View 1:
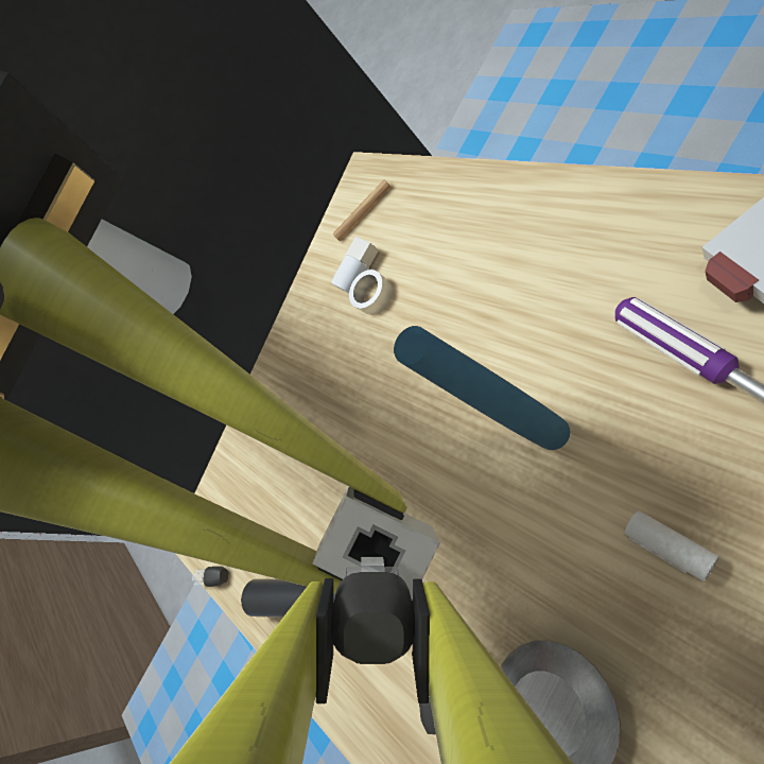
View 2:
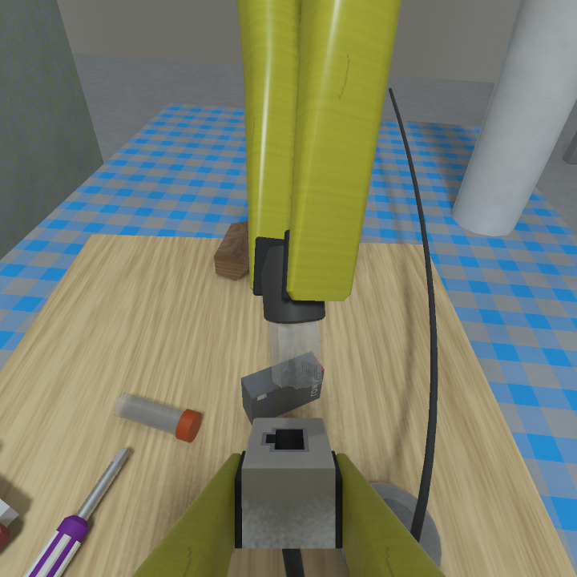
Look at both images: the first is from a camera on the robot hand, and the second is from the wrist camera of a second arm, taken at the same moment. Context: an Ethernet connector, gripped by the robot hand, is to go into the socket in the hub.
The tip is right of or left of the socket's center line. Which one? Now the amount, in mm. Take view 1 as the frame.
Left, 0.6 mm
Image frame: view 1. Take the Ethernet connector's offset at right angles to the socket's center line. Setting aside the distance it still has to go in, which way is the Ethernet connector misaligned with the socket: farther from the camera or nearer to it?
Farther
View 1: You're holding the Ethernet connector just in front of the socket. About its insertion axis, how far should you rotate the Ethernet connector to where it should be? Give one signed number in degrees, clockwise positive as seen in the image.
+26°
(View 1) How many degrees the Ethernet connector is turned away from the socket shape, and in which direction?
26° counterclockwise
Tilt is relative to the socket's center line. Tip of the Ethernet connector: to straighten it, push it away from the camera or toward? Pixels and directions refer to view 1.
Toward
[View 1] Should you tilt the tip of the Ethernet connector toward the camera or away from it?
toward
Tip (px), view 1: (372, 581)
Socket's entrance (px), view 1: (374, 554)
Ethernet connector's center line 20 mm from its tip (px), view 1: (372, 612)
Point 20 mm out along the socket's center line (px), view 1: (374, 582)
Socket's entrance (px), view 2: (289, 438)
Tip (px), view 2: (297, 381)
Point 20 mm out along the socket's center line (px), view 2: (289, 356)
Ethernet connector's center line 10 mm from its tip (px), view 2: (295, 339)
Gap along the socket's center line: 13.8 mm
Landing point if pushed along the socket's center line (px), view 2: (297, 438)
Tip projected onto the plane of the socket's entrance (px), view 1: (371, 561)
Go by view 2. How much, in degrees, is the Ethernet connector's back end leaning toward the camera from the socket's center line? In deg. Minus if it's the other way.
1
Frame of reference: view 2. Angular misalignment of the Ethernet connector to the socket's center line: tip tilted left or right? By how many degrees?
Right, 3°
